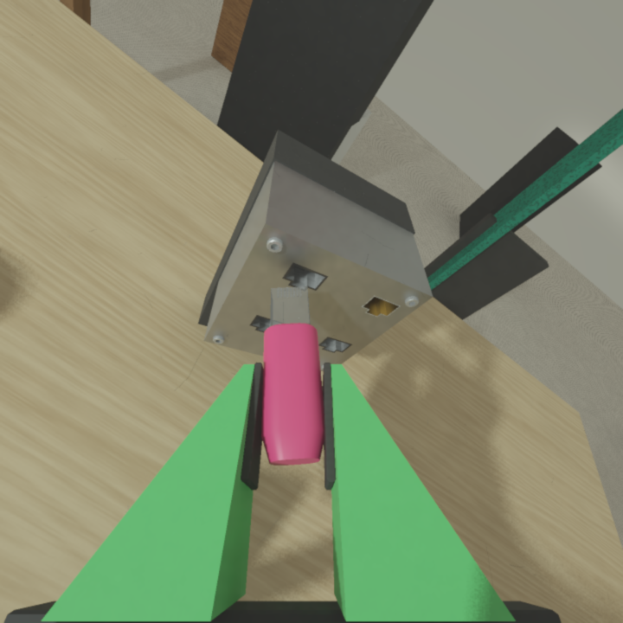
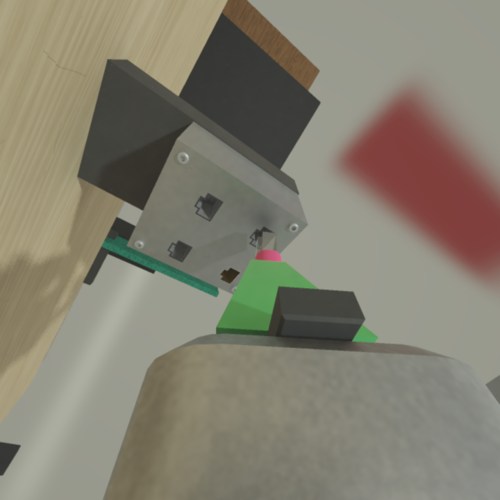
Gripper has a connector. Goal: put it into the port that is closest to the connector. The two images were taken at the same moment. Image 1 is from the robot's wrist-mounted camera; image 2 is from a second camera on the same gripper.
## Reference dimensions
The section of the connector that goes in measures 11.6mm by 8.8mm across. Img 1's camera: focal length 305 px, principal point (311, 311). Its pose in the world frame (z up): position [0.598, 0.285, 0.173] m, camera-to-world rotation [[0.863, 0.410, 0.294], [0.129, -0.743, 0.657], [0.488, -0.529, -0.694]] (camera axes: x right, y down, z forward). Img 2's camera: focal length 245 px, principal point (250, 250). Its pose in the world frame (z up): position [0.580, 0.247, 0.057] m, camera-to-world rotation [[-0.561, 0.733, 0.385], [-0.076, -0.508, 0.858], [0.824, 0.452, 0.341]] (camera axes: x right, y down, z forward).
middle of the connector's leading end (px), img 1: (289, 293)
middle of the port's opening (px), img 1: (305, 277)
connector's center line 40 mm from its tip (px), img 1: (293, 418)
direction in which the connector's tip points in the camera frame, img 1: [-0.06, -0.83, 0.56]
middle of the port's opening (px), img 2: (262, 238)
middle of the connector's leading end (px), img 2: (267, 241)
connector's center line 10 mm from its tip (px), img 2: (267, 254)
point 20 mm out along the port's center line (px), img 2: (264, 263)
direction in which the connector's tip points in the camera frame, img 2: [0.07, -0.66, 0.75]
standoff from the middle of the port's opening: 8.7 mm
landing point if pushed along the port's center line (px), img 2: (267, 231)
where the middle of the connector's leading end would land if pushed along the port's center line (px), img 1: (290, 273)
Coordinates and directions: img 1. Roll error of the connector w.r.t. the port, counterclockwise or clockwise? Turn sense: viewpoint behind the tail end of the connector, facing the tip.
counterclockwise
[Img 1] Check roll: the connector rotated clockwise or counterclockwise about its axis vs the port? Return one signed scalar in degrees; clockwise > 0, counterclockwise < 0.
-29
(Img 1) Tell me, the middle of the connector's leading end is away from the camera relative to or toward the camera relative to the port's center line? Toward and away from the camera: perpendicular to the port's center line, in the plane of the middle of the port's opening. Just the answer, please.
toward
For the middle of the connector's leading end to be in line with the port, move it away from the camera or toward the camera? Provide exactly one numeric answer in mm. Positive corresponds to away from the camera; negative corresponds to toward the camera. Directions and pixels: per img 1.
1.4
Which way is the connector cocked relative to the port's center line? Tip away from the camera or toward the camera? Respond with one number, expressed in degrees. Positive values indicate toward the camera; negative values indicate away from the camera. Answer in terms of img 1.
3
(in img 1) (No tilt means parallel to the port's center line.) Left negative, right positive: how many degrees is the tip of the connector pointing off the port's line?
-4°
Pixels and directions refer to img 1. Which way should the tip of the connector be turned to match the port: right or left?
Right
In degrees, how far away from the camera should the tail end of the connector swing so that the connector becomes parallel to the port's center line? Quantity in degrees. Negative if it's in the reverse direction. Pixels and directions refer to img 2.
-3
